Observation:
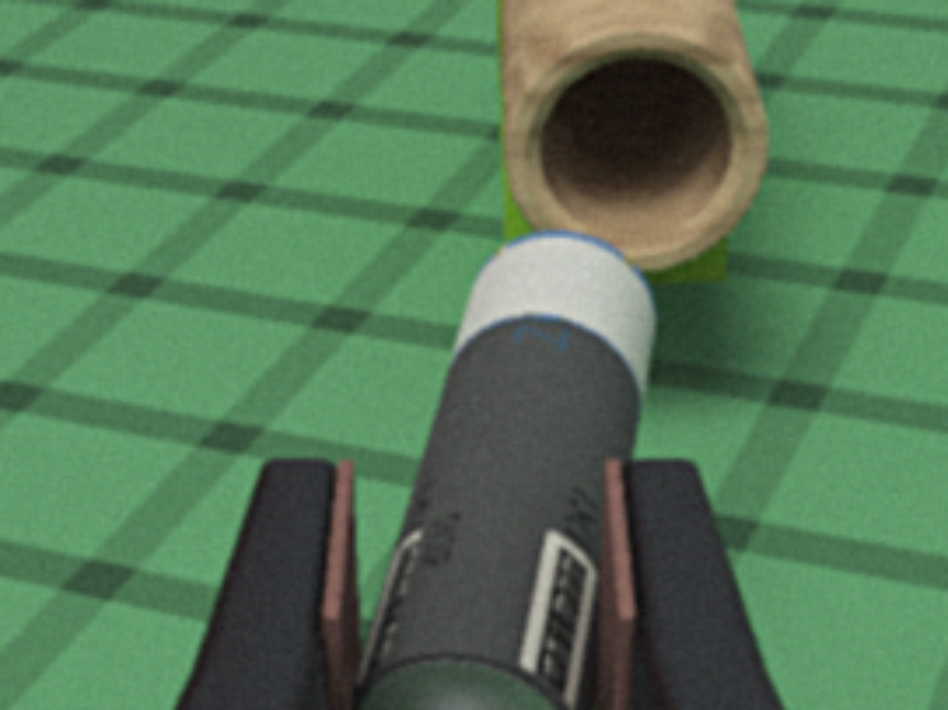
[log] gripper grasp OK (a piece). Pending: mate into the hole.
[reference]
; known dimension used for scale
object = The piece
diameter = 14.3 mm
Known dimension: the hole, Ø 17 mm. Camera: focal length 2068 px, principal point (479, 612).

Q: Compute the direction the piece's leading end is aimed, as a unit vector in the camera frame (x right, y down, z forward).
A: [0.15, -0.62, 0.77]
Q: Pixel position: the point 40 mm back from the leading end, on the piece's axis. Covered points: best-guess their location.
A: (487, 639)
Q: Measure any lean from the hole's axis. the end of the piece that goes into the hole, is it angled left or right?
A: right
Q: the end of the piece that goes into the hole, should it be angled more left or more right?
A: left
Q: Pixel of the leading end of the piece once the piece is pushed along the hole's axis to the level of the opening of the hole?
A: (552, 156)
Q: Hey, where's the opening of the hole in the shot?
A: (636, 155)
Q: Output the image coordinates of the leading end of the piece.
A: (562, 311)
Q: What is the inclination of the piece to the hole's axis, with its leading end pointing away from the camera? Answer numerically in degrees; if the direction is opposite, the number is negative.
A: -1
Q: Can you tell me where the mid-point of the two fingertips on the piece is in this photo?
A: (479, 613)
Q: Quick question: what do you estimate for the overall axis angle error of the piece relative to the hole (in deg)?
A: 9°
